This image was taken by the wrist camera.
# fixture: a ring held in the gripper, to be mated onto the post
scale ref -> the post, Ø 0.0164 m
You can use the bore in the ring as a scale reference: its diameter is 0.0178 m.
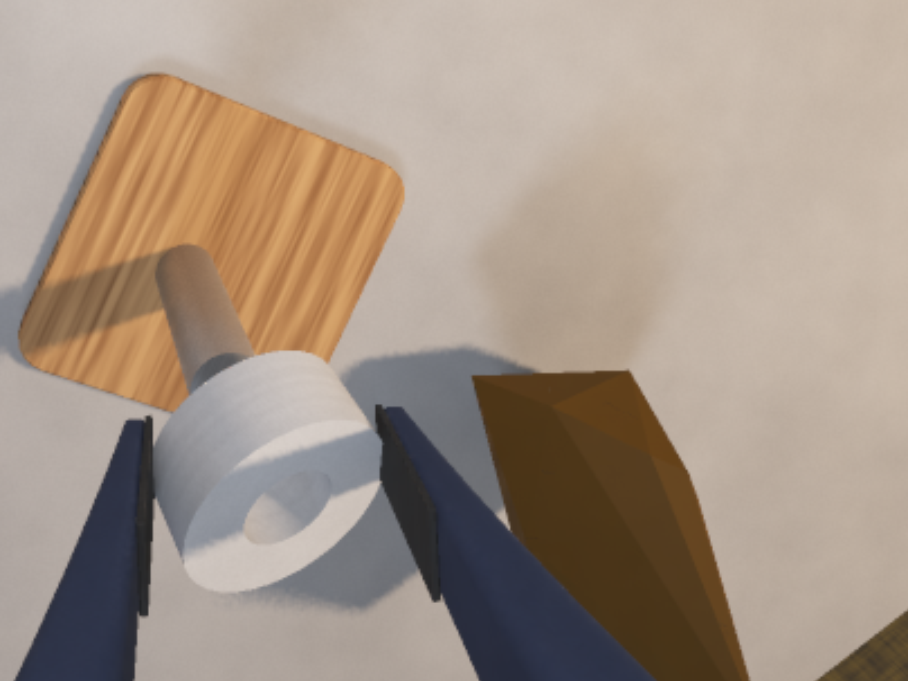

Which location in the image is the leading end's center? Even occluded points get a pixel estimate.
(246, 432)

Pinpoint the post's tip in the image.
(227, 388)

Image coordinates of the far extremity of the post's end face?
(239, 421)

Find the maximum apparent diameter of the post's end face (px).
78 px

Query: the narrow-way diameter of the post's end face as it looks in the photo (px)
69 px

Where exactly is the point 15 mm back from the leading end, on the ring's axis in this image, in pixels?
(284, 500)

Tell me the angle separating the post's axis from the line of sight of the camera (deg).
35°

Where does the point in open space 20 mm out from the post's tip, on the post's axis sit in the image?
(250, 449)

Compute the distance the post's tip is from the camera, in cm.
20.8 cm

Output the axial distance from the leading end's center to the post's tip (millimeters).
17.4 mm

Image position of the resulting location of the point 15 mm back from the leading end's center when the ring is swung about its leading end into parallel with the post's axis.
(266, 485)

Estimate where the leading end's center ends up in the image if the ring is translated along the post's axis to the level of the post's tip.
(227, 380)

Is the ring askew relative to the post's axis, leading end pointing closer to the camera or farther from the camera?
Closer

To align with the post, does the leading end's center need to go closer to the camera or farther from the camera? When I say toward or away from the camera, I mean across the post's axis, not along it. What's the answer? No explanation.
Farther

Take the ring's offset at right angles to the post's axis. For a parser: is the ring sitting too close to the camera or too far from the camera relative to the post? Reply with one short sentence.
It is too close to the camera.

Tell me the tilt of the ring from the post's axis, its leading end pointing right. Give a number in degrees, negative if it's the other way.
-8
